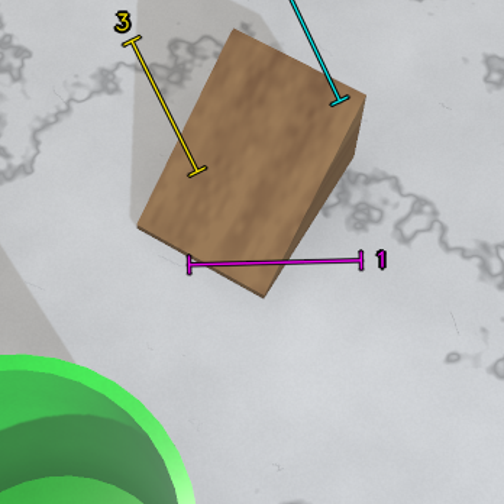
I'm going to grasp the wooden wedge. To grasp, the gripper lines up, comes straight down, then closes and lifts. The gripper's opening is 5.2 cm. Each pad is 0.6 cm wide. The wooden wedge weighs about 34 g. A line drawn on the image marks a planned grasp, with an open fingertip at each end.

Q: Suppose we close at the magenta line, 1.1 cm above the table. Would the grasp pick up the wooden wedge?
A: No
